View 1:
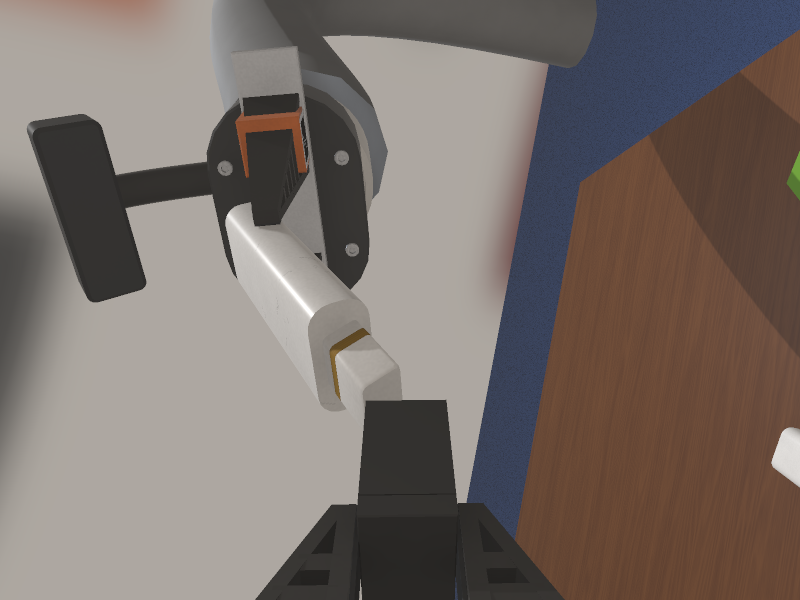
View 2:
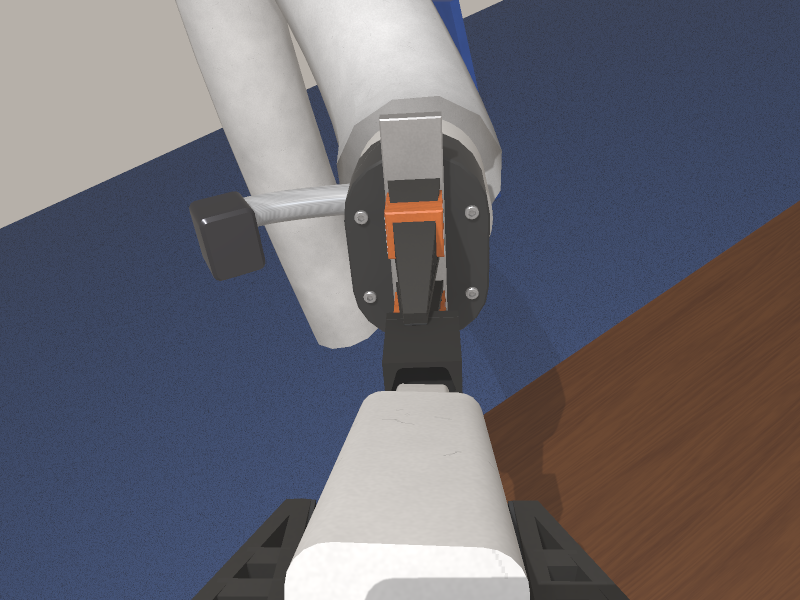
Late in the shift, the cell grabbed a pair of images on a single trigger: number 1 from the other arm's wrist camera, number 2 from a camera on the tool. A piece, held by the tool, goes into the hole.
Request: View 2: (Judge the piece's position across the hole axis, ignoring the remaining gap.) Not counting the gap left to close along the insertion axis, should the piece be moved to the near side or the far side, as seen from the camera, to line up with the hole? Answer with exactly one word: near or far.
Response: far

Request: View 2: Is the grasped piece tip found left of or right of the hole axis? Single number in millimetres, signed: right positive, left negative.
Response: -0.1

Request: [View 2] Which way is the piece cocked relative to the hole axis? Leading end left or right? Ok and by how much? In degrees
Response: 1 degree right

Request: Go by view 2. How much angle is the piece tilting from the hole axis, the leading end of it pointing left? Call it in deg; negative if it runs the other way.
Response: -1

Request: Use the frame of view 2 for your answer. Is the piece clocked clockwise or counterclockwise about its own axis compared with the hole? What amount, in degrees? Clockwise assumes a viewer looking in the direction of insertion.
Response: 3 degrees clockwise

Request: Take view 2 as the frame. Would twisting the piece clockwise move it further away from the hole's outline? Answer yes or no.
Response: Yes

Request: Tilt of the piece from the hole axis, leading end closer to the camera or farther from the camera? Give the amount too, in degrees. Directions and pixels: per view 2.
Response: 27 degrees farther

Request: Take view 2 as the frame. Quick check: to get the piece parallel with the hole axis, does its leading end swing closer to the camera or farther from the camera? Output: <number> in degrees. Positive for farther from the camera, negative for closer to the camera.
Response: -27
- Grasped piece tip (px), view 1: x=384, y=407
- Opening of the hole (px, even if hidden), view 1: x=406, y=450
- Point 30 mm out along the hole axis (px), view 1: x=405, y=356
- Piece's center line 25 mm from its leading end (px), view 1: x=335, y=346
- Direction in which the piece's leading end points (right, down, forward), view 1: [0.46, 0.42, -0.78]
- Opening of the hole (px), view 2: x=422, y=381
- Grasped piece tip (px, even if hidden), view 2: x=422, y=399
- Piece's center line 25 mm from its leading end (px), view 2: x=420, y=428
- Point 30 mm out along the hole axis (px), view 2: x=422, y=463
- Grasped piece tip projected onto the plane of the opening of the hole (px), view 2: x=422, y=369
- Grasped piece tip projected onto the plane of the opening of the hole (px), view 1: x=382, y=451
